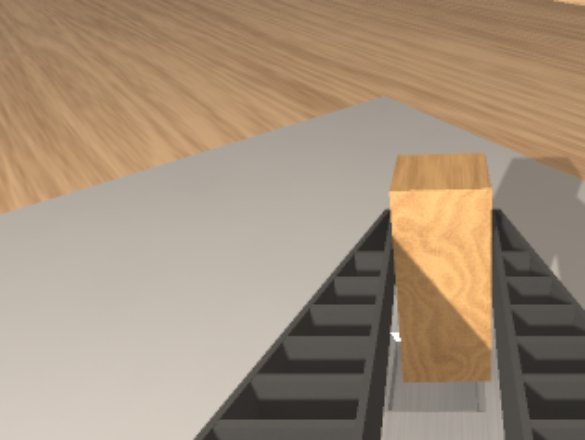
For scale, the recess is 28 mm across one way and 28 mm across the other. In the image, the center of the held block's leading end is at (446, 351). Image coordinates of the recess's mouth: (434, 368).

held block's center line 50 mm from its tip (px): (442, 215)
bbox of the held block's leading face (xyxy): [403, 324, 490, 383]
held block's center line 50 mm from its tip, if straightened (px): (445, 225)
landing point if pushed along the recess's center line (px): (446, 362)
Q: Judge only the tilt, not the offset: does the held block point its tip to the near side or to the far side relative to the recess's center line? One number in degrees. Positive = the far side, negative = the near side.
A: -6.4
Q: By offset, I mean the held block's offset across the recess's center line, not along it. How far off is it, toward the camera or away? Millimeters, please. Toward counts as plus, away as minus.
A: -2.4 mm
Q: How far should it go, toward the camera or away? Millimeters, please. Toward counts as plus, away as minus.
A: +2.4 mm
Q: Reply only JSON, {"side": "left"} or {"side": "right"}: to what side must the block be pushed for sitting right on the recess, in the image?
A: {"side": "left"}
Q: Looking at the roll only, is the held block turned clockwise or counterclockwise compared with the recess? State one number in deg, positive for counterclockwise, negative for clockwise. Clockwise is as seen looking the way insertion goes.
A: 0.9
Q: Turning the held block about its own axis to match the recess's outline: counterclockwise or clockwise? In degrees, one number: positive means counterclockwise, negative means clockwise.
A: -0.9
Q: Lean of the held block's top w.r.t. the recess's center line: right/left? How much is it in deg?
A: left, 0.9°
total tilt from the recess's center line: 6.5°
